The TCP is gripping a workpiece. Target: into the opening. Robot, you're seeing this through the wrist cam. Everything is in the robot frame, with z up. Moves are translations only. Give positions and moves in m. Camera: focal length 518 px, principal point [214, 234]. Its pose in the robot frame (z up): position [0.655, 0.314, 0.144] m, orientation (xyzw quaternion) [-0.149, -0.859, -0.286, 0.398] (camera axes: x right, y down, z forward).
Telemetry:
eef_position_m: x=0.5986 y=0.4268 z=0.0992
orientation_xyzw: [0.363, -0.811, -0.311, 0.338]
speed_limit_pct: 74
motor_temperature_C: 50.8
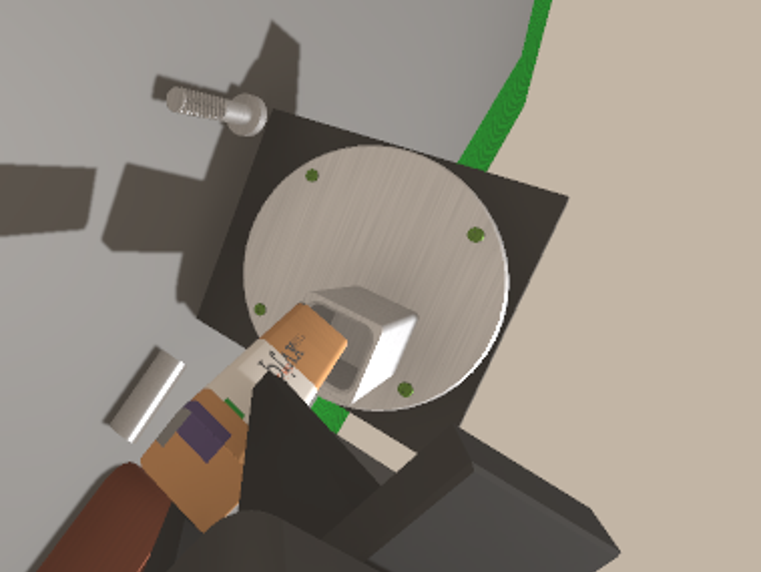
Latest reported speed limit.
74%
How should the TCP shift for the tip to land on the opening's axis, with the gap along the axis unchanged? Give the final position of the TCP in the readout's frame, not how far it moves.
x=0.6002 y=0.4291 z=0.1022
